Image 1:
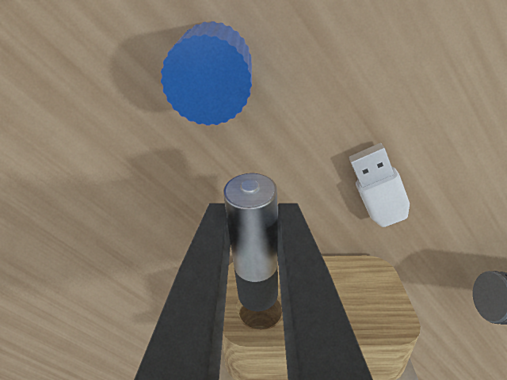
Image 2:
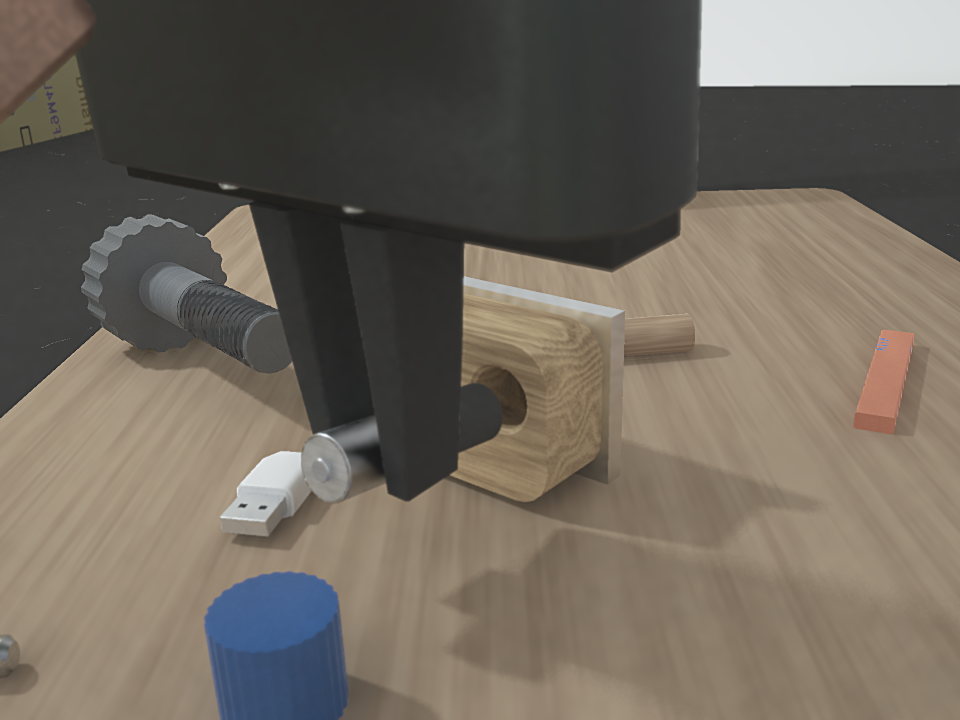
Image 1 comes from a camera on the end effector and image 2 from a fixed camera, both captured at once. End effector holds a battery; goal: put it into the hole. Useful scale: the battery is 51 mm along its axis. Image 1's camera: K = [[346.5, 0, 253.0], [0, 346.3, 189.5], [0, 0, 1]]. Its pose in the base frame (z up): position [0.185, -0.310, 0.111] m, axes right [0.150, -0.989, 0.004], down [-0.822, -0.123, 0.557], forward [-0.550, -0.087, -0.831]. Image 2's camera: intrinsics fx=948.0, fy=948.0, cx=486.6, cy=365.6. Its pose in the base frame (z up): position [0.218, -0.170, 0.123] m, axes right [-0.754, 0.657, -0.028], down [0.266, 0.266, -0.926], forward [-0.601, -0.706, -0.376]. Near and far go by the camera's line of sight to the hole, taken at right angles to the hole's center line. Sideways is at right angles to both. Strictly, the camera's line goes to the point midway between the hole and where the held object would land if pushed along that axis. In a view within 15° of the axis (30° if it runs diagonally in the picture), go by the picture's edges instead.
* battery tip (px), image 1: (258, 293)
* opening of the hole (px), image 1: (260, 308)
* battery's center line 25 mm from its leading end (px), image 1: (254, 249)
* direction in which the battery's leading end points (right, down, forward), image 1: [0.05, 0.75, 0.66]
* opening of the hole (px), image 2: (498, 399)
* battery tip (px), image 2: (479, 411)
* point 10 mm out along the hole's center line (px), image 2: (471, 413)
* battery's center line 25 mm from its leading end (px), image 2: (409, 437)
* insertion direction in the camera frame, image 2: [0.63, -0.31, 0.71]
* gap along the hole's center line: 8 mm
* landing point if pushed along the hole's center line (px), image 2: (501, 400)
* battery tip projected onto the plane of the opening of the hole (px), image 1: (258, 308)
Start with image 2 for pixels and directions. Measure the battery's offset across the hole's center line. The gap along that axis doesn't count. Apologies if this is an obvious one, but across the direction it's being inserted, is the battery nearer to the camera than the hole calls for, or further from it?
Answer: nearer
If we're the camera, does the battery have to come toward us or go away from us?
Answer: away from us
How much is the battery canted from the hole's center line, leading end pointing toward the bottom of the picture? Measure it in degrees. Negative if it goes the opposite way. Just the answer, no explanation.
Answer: 5
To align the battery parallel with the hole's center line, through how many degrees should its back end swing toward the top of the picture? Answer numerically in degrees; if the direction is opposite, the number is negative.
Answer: -5
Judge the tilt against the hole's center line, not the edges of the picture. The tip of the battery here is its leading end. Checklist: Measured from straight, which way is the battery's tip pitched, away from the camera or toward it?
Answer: The tip is pitched 6° away from the camera.
